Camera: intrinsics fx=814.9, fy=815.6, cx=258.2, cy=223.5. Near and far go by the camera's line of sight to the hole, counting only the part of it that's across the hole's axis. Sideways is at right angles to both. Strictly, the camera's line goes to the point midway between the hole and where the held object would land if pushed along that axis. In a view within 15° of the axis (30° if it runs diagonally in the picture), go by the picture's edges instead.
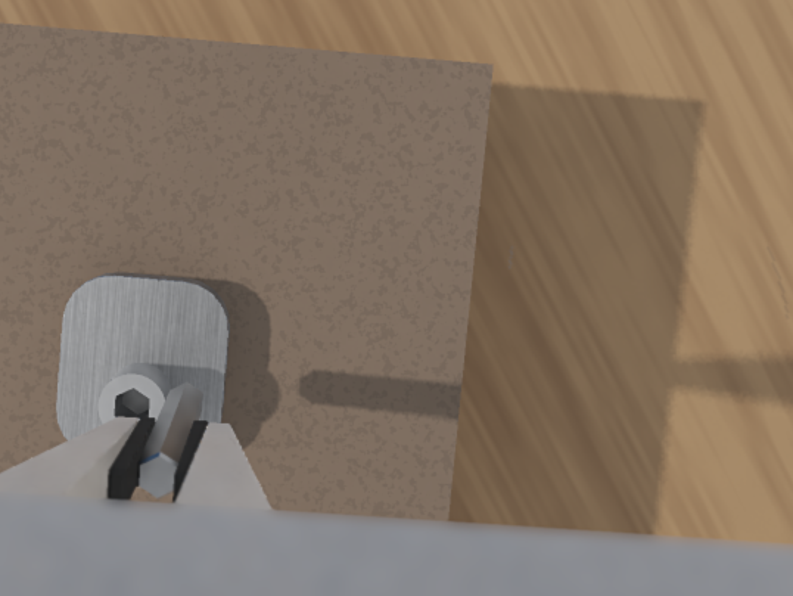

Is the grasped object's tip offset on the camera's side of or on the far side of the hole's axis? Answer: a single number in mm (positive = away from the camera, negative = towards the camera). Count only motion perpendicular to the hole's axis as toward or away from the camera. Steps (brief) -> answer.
Leading end at (186, 399), hole at (132, 407)
Gap along the axis ≈ 1.4 mm
Pushed straight in, it lands at (187, 397)
Its miss has a component of 34.0 px towards the camera
Scale that way ≈ 6.44 px/mm
Offset = 34.0 / 6.44 = 5.3 mm
Answer: -5.3
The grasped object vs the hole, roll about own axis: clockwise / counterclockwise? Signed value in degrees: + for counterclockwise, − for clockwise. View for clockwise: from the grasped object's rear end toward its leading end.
+1
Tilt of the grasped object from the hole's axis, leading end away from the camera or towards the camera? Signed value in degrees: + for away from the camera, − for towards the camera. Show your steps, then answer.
Leading end at (186, 399)
30 mm back along its center line: (158, 476)
If it were straight, that would be at (158, 468)
The difference has a component of 6.5 px away from the camera
At about 8.57 px/mm, that's 6.5 / 8.57 = 0.8 mm
Its rear end leans asin(0.8 / 30) = 2° that way, so its leading end points towards the camera
Answer: -2
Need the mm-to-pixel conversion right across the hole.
6.5
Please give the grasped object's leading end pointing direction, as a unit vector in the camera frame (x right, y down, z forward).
[0.02, -0.08, 1.00]
